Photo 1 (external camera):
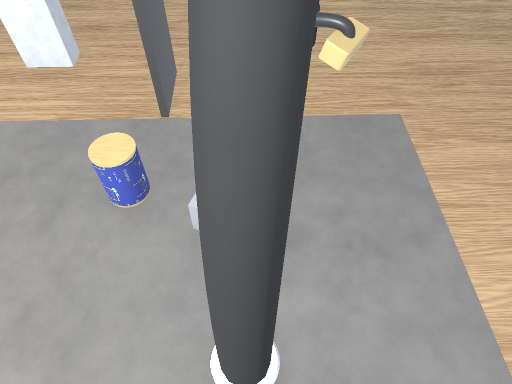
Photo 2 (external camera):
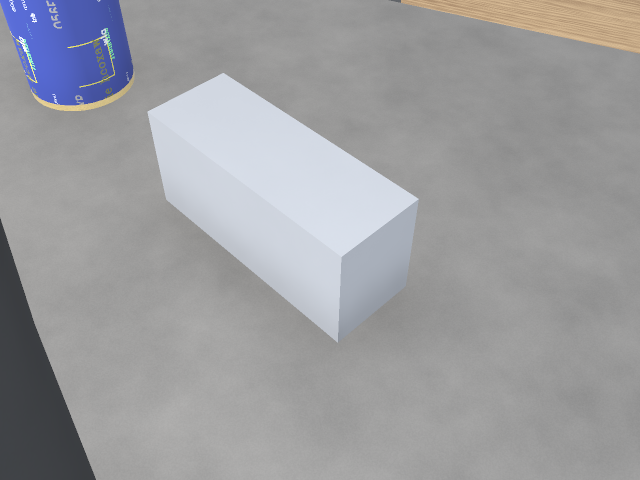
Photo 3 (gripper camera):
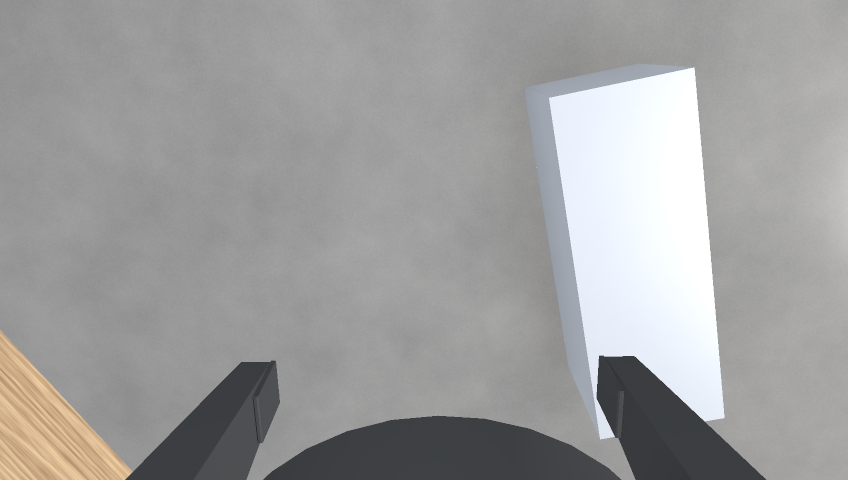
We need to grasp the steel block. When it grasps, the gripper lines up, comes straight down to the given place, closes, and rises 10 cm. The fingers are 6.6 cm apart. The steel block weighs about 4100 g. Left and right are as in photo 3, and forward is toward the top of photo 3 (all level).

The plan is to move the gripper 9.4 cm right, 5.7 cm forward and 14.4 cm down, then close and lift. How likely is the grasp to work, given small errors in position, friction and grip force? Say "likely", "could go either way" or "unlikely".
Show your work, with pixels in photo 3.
Open fingertips: (589, 73) and (757, 69)
Their height above the table: 4.5 cm
Way in: a finger hits the steel block at (600, 88).
Answer: unlikely

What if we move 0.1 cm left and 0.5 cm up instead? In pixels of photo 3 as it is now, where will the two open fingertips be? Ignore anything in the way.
(268, 393) and (598, 388)

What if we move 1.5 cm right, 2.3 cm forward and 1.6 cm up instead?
(334, 309) and (716, 303)

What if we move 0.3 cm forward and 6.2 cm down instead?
(324, 270) and (546, 266)
